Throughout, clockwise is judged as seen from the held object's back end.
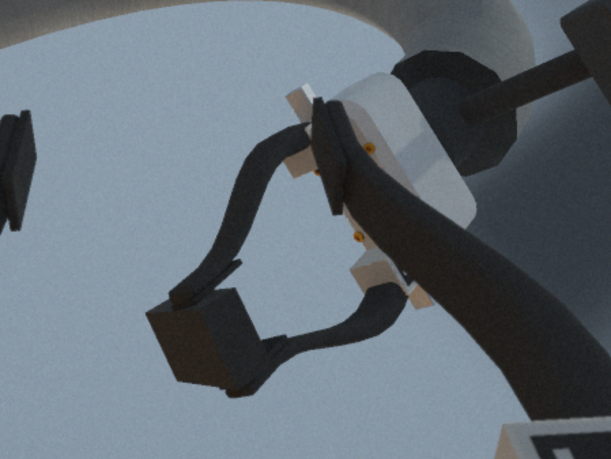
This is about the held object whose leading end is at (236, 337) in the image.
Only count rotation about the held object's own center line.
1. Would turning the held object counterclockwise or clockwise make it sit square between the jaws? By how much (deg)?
Clockwise, 5.9°
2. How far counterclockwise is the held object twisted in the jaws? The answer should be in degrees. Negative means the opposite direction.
5.9
